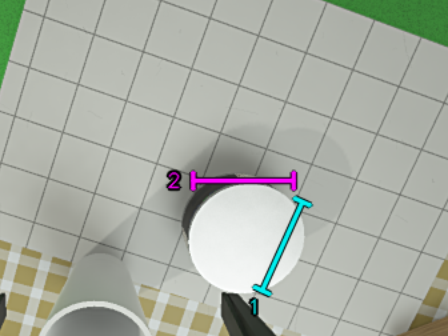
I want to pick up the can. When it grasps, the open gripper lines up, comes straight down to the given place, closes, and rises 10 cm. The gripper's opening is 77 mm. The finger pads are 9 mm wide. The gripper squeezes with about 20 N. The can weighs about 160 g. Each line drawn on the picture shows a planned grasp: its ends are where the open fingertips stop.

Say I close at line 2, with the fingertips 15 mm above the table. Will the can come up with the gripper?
No.
